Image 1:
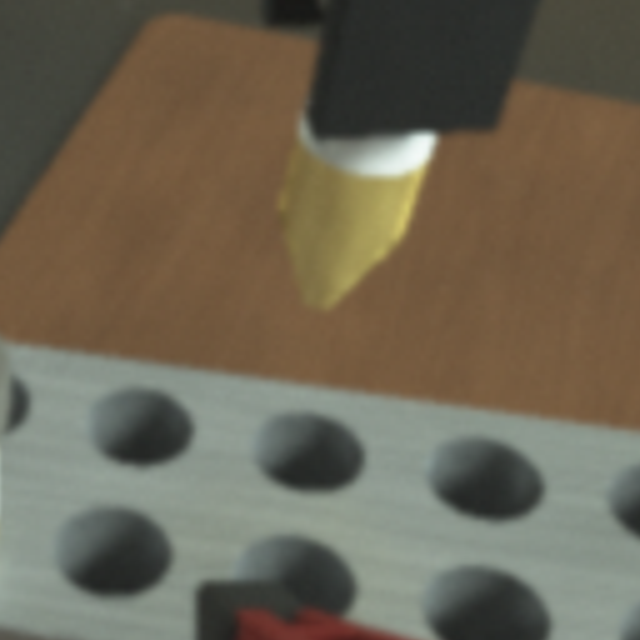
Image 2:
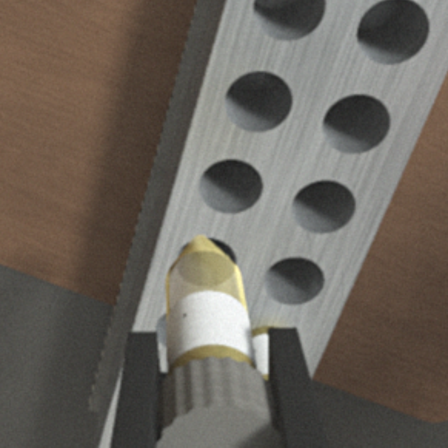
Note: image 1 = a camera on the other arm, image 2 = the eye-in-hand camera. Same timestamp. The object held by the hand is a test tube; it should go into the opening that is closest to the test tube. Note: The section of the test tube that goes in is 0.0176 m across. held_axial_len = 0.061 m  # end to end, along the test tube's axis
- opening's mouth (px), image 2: (230, 186)
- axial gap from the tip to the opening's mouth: 24.1 mm
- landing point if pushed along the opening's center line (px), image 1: (292, 411)
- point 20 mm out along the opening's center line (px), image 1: (329, 360)
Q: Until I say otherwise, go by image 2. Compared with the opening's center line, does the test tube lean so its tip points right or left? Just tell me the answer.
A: left
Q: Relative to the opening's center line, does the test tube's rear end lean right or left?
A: right
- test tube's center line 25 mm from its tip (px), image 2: (205, 309)
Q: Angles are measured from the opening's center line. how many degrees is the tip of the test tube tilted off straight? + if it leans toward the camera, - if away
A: -2°
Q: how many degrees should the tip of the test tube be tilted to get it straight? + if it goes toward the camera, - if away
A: +2°
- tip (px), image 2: (199, 242)
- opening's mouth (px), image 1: (307, 451)
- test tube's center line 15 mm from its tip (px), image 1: (339, 222)
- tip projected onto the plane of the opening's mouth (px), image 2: (197, 189)
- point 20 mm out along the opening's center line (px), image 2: (235, 229)
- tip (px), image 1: (317, 299)
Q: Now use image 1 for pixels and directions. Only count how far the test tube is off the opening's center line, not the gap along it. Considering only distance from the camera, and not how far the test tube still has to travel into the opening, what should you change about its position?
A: Move it closer to the camera
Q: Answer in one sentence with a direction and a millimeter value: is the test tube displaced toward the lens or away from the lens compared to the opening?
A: It is displaced 8.7 mm away from the lens.
